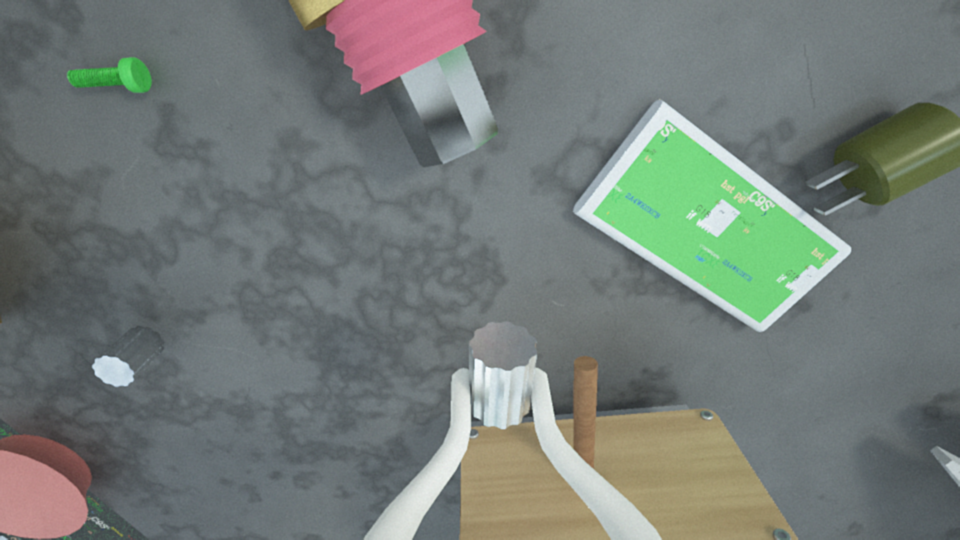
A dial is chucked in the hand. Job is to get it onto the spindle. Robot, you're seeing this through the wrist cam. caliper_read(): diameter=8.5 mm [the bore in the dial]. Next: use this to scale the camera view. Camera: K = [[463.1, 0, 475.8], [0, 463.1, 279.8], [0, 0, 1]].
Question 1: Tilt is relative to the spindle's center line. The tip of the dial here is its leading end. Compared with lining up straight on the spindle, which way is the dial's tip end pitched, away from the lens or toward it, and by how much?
Away from the lens, 9°

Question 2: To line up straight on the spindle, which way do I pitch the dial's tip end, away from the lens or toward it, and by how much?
Toward the lens, 9°

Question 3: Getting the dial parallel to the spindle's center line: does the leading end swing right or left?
Right

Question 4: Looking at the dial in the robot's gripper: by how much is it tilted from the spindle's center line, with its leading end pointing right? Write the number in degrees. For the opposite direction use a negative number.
-7

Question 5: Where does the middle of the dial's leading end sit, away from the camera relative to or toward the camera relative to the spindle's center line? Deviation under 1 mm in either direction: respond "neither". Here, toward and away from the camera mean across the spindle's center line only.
Toward

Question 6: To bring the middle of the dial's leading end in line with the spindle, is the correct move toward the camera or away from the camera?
Away

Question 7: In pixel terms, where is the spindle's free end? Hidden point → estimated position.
(585, 363)

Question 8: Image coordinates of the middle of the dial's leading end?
(499, 402)

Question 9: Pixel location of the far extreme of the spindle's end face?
(584, 356)

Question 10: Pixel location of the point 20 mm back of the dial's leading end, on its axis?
(502, 354)

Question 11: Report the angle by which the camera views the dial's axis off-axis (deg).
37°

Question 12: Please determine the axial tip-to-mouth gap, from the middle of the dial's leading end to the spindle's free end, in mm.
13 mm

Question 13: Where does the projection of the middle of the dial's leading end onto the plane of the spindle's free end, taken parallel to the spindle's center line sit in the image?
(502, 434)

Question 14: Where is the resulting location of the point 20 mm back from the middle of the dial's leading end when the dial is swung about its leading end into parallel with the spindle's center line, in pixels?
(494, 345)
